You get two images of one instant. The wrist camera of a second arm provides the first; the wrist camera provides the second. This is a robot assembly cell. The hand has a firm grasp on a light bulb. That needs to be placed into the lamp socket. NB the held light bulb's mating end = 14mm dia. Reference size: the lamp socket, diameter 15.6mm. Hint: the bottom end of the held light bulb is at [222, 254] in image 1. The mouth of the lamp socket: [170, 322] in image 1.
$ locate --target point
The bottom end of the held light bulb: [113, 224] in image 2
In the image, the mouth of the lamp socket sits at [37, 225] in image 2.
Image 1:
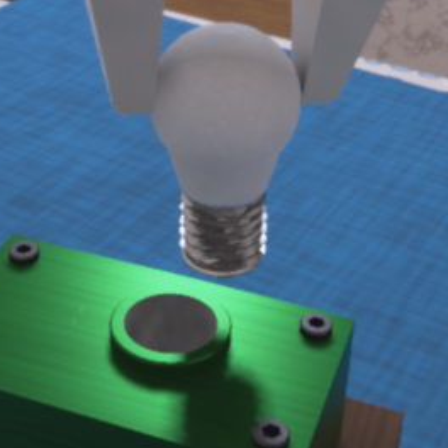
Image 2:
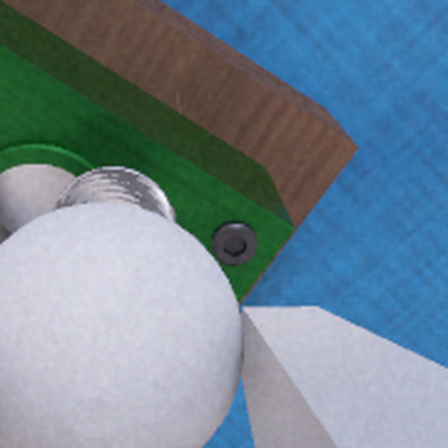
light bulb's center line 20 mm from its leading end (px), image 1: [224, 149]
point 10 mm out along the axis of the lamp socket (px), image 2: [30, 256]
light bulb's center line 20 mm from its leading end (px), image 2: [105, 299]
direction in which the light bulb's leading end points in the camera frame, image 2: [0.06, -0.38, 0.92]
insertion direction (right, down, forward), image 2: [0.02, -0.38, 0.93]
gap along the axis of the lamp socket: 9.6 mm
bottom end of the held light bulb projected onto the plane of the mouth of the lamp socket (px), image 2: [113, 196]
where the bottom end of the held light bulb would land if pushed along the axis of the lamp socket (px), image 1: [220, 301]
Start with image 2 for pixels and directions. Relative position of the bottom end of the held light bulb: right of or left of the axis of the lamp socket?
right
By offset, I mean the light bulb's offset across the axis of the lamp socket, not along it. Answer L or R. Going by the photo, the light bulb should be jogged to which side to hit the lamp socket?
L
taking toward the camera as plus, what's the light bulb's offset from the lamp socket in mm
+4.8 mm
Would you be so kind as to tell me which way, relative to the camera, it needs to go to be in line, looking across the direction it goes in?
Away from the camera
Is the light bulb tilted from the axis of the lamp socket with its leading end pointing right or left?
right
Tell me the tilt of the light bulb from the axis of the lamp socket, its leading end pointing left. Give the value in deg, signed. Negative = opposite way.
-2
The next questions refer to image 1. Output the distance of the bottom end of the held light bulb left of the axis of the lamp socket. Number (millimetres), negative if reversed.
-8.1
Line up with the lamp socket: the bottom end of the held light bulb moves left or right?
left
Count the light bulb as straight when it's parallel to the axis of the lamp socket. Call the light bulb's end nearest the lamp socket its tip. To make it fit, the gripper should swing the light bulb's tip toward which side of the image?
Left
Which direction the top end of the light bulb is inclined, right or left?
It is inclined to the left.
